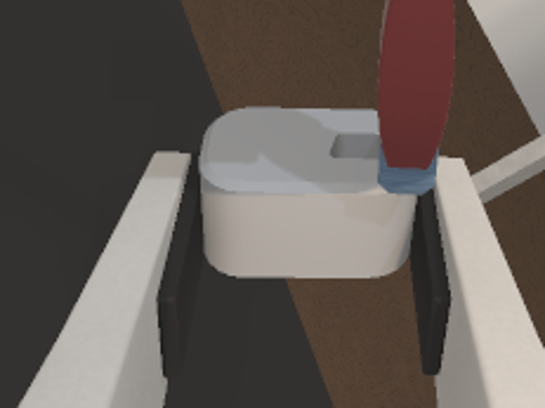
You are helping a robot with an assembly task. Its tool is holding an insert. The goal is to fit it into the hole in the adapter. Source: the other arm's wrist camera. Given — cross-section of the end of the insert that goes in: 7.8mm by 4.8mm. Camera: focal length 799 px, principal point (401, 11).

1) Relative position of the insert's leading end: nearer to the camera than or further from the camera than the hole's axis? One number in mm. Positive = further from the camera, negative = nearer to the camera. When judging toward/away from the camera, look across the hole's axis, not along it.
-9
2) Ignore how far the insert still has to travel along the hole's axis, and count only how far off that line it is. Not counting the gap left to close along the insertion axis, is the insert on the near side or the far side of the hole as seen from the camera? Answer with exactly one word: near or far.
near
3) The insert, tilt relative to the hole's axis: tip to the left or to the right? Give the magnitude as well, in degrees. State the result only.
2 deg right
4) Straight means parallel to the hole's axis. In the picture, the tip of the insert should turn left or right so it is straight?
left
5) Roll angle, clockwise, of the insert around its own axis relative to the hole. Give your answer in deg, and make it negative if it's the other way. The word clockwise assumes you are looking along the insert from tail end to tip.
5
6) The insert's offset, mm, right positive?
7 mm
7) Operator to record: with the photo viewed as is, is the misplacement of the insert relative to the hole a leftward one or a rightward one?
Rightward
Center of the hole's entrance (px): (358, 145)
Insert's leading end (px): (405, 186)
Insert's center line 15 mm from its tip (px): (412, 100)
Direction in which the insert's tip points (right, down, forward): [-0.06, 0.86, 0.51]
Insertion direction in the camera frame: [-0.09, 0.85, 0.51]
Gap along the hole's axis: 2 mm
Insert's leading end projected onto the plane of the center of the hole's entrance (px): (404, 194)
